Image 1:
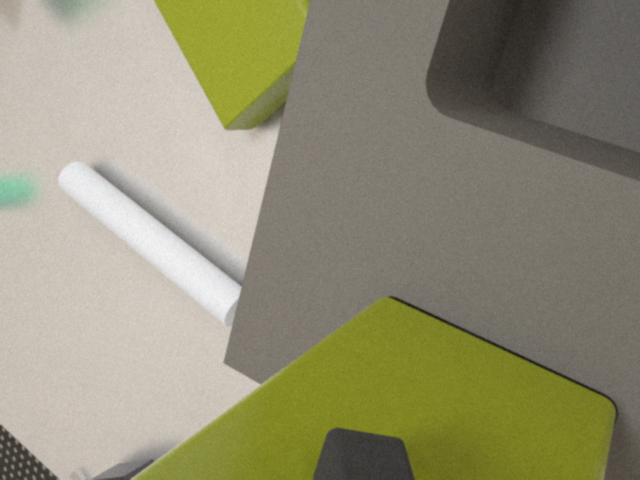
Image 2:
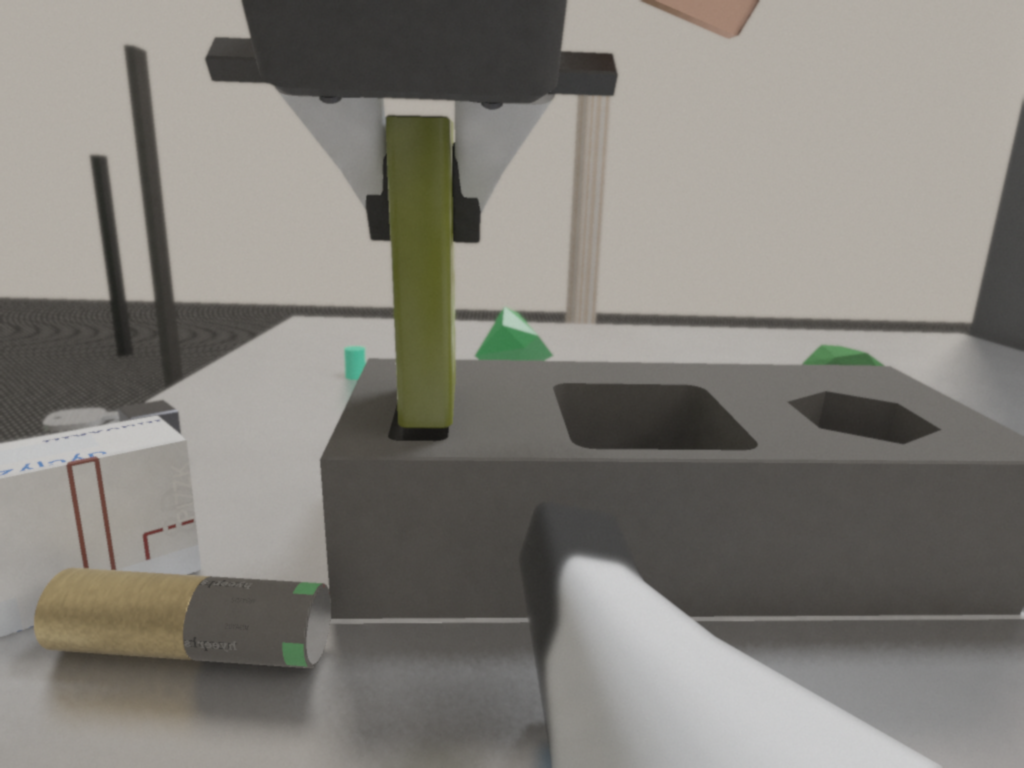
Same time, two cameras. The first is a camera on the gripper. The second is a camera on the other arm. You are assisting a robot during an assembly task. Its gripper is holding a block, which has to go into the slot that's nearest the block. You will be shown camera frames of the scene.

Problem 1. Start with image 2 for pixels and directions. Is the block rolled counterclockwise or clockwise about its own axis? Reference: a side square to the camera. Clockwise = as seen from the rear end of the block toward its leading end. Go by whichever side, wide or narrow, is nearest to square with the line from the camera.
clockwise
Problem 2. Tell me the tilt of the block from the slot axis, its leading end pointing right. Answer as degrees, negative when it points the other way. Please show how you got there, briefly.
Leading end at [429, 399]
50 mm back along its center line: [425, 236]
If it were straight, that would be at [428, 236]
The difference has a component of 2.6 px left
At about 3.53 px/mm, that's 2.6 / 3.53 = 0.7 mm
Its rear end leans asin(0.7 / 50) = 1° that way, so its leading end points right
=> 1
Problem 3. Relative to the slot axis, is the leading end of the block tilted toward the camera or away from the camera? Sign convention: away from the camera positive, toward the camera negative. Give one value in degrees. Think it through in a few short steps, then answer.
If it were straight, the block would be seen about 69° from end-on
It's seen about 68° from end-on
Its rear end leans 69 - 68 = 1° toward the camera, so its leading end points away from the camera
=> 1
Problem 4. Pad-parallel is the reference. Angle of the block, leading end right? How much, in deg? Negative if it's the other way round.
1
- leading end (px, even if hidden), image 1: [476, 380]
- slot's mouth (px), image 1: [478, 382]
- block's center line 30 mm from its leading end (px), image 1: [419, 465]
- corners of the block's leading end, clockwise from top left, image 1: [381, 295], [616, 404], [581, 473], [360, 359]
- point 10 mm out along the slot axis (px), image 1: [462, 404]
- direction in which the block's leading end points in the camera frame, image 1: [0.47, -0.21, 0.86]
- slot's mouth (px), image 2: [422, 410]
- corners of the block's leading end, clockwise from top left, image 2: [412, 376], [454, 376], [450, 427], [399, 427]
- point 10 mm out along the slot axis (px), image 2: [422, 380]
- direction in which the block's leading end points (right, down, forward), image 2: [-0.02, 0.93, 0.35]
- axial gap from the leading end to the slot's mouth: 3.6 mm
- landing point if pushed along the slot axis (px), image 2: [429, 410]
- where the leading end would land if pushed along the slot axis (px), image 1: [482, 372]
